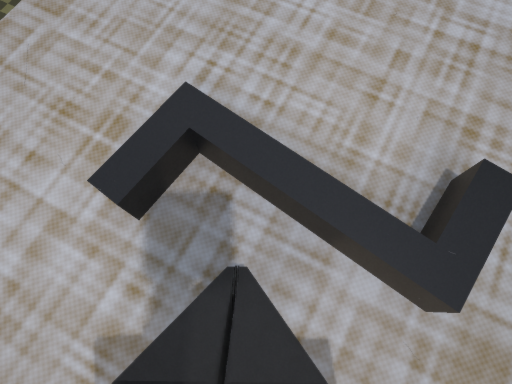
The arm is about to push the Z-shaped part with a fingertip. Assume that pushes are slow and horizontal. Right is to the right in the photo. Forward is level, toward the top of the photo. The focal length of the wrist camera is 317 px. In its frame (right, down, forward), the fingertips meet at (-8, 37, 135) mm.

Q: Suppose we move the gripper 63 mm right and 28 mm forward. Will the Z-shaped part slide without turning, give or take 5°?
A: No.

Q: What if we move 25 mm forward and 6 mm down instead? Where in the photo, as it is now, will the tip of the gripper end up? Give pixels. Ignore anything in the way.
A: (239, 223)
